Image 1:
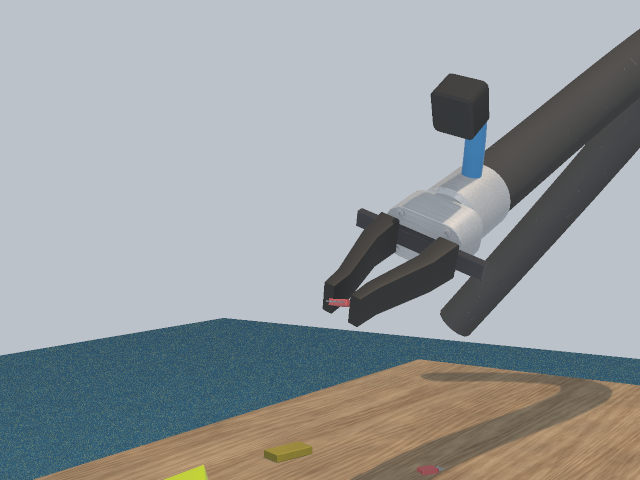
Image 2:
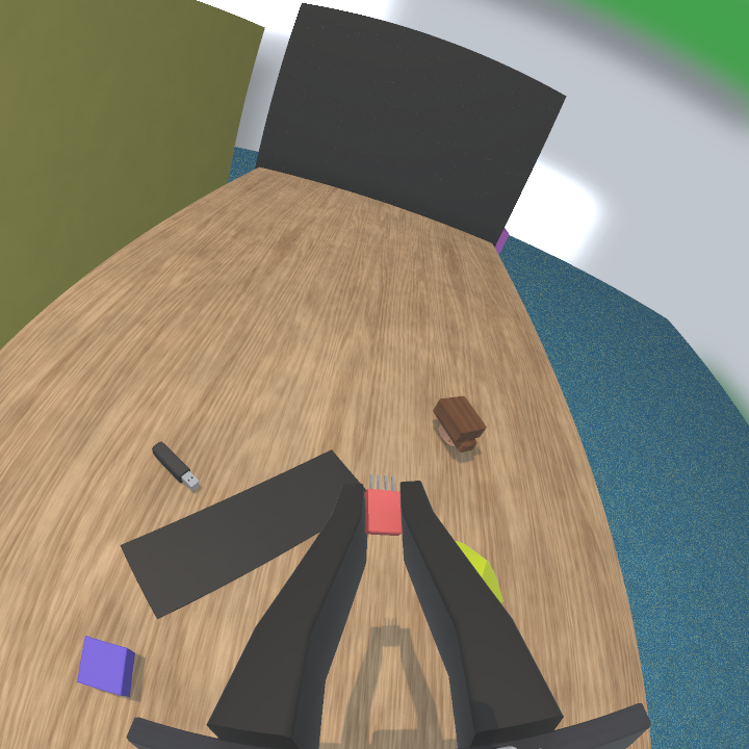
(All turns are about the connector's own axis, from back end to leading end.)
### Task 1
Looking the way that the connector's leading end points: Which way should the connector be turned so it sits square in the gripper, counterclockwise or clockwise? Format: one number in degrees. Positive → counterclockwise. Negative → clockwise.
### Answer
22
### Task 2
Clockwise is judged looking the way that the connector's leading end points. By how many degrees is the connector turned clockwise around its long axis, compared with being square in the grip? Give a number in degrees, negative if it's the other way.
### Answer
22
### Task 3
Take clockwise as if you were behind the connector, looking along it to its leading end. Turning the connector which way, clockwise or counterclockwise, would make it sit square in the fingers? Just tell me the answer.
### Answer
counterclockwise
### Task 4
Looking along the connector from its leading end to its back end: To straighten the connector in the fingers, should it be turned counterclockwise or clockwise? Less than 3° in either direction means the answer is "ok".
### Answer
clockwise
